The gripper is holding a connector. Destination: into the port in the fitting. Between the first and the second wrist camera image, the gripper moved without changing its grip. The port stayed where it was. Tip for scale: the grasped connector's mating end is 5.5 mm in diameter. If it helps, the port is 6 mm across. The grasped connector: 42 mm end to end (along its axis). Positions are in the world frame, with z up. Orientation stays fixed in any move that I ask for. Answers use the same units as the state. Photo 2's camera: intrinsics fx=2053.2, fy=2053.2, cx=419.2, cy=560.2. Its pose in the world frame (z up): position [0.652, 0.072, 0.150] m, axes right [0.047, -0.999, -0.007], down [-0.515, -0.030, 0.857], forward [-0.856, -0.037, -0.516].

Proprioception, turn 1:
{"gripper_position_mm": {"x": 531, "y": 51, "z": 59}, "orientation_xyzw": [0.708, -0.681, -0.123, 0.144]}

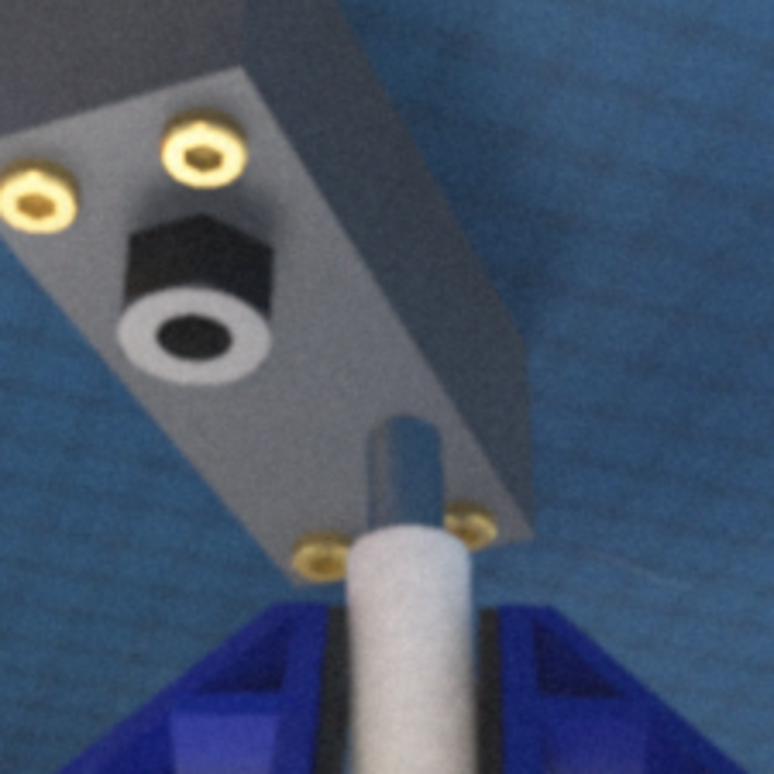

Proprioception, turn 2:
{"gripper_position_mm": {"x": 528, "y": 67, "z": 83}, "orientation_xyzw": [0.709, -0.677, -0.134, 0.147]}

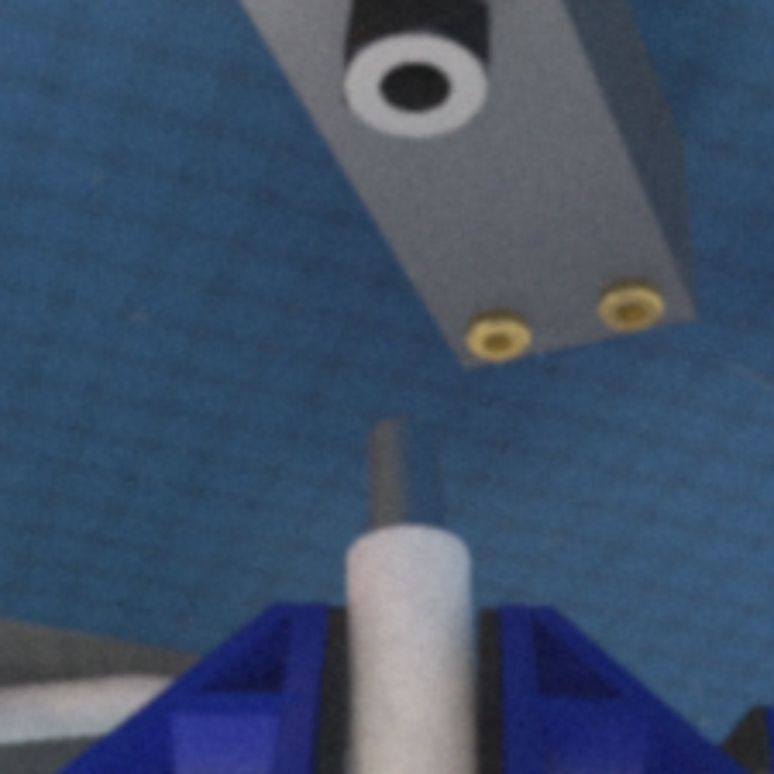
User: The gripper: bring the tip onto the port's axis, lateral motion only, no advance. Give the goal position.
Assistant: {"x": 527, "y": 66, "z": 83}

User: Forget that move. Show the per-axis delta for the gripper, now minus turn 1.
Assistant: {"x": -3, "y": 16, "z": 24}

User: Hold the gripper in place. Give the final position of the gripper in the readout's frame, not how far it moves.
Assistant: {"x": 528, "y": 67, "z": 83}
